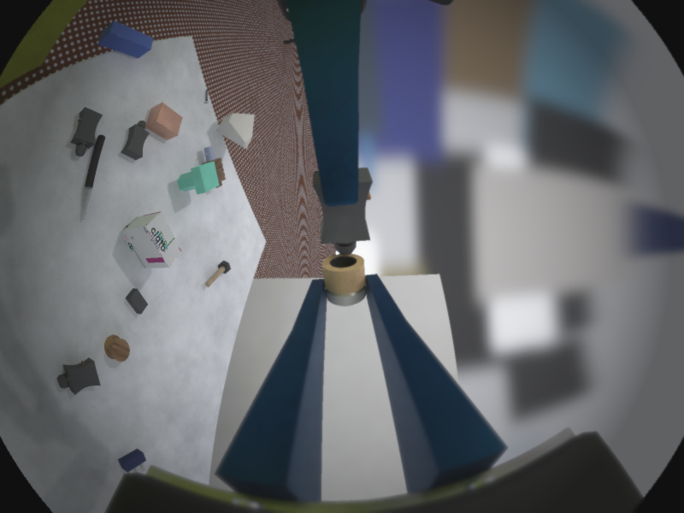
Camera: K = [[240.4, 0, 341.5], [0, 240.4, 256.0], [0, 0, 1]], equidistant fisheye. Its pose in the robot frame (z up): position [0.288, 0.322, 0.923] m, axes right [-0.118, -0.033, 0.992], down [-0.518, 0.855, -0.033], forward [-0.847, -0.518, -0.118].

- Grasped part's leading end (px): [345, 249]
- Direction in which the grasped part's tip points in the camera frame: [0.05, 0.71, 0.70]
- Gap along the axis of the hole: 2.8 mm
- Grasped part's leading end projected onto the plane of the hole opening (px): [345, 253]
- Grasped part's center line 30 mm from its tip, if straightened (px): [341, 200]
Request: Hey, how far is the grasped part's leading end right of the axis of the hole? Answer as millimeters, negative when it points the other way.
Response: +2.0
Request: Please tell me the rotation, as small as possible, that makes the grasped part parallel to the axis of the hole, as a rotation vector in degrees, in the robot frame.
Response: [2, 3, -21]
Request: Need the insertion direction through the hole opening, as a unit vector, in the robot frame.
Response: [-0.82, 0.57, 0.01]
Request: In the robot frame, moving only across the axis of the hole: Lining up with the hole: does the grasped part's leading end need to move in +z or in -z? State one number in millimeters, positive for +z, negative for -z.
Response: -0.6
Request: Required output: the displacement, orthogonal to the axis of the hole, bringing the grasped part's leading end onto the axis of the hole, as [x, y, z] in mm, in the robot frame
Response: [6.5, 9.4, -0.6]
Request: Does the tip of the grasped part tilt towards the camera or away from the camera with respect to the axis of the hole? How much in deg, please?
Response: Away, 21.1°
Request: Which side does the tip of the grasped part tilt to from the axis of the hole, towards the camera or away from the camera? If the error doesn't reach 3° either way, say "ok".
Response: Away
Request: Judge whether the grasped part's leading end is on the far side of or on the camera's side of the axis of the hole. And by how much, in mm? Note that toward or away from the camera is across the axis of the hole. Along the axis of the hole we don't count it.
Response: Far side, 11.3 mm
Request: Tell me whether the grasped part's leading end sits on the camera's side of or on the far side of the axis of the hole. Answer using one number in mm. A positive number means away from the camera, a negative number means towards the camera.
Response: +11.3
